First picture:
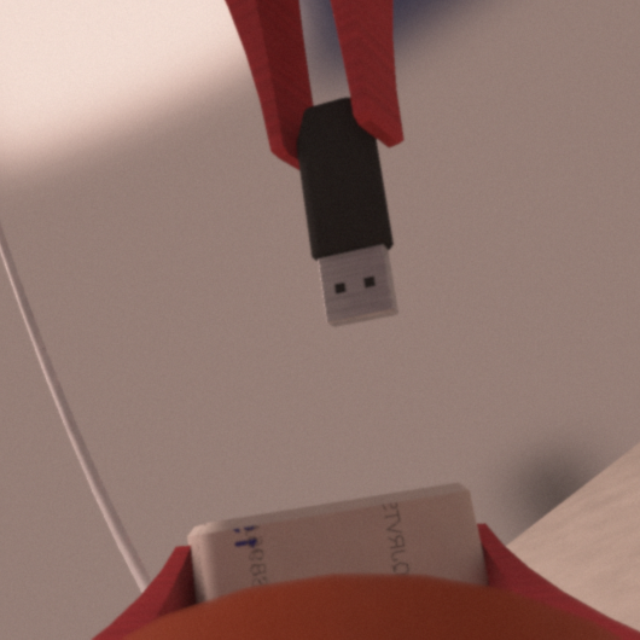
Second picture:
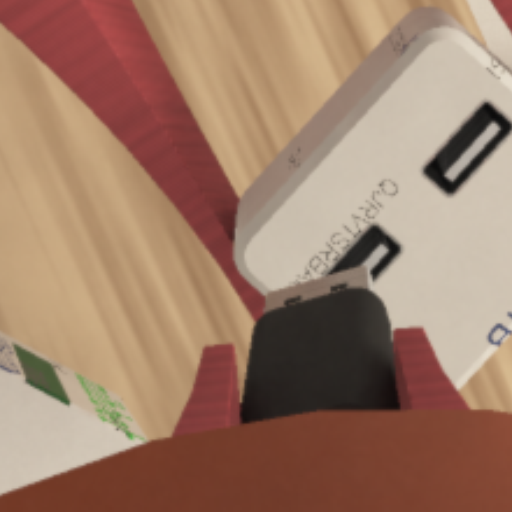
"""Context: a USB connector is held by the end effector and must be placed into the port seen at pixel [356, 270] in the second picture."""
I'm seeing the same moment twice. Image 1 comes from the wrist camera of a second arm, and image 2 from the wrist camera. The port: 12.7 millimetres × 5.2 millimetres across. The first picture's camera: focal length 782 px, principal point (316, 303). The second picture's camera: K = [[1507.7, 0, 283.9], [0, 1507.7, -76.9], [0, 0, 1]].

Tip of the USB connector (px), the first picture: (362, 319)
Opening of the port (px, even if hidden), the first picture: (384, 495)
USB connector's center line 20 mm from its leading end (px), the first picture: (346, 211)
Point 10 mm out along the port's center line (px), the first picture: (374, 437)
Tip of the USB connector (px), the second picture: (322, 296)
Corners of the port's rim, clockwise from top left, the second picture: (373, 222), (403, 248), (338, 318), (309, 292)
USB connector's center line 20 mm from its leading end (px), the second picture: (321, 359)
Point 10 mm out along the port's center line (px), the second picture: (360, 295)
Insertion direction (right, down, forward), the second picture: [-0.01, -0.08, 1.00]
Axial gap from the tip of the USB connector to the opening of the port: 29.7 mm
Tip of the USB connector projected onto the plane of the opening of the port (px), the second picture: (314, 223)
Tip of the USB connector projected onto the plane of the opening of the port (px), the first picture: (394, 493)

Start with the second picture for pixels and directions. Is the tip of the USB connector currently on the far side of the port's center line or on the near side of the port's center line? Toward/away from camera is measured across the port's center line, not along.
Near side

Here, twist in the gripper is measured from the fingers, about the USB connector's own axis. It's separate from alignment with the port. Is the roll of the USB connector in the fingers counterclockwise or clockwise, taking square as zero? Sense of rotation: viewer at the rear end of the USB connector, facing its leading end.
Counterclockwise

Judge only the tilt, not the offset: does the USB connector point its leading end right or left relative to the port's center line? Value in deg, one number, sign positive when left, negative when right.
-2

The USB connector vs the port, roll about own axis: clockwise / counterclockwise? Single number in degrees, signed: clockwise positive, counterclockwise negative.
31

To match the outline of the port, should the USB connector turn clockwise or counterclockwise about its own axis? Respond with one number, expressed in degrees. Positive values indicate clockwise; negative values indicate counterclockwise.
-31
